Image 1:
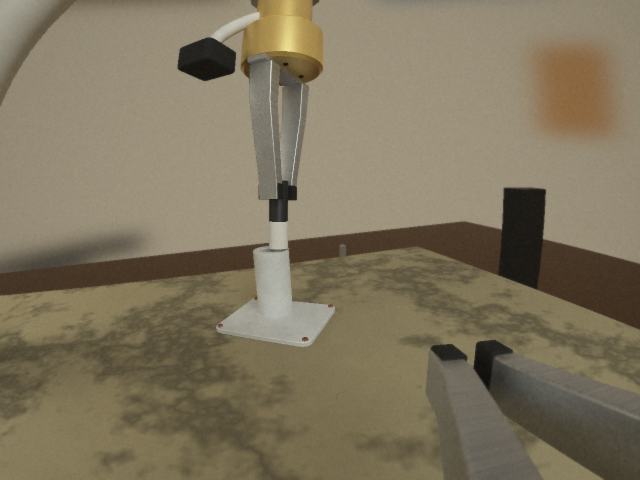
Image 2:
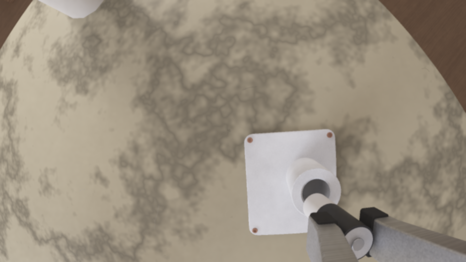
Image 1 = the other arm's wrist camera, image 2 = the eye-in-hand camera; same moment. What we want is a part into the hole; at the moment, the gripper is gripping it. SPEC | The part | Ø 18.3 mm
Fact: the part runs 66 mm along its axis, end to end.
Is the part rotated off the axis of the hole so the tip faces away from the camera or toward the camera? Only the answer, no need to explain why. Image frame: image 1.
toward
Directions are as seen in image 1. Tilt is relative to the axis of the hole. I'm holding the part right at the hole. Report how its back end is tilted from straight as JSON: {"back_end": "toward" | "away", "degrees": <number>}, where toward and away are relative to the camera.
{"back_end": "away", "degrees": 7}
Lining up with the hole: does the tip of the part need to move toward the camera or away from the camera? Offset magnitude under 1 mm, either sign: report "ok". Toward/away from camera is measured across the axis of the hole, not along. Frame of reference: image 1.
away
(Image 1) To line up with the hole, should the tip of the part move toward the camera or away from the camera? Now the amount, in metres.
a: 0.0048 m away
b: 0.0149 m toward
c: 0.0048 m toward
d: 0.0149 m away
a
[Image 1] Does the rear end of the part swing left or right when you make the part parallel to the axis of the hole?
left
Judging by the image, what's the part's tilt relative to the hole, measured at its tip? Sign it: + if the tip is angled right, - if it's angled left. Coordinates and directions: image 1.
-4°
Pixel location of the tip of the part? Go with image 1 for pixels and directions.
[278, 248]
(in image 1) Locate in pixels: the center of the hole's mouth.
[270, 249]
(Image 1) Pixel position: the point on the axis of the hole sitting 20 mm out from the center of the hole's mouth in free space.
[269, 229]
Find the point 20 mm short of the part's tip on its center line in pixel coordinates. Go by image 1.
[278, 227]
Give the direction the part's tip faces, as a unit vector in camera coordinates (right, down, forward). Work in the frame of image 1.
[-0.01, 1.00, 0.08]
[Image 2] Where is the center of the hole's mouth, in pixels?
[316, 193]
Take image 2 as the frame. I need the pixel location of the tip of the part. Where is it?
[315, 206]
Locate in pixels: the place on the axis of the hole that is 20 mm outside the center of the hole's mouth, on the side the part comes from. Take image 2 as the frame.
[322, 201]
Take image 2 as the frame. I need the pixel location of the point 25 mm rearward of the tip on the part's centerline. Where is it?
[328, 217]
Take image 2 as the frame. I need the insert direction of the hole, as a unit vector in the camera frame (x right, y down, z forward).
[0.14, 0.00, 0.99]
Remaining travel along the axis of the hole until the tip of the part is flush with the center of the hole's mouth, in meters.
0.0013 m
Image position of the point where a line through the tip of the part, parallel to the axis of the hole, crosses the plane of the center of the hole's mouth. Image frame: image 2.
[315, 205]
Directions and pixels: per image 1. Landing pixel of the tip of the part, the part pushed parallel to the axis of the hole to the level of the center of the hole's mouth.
[278, 250]
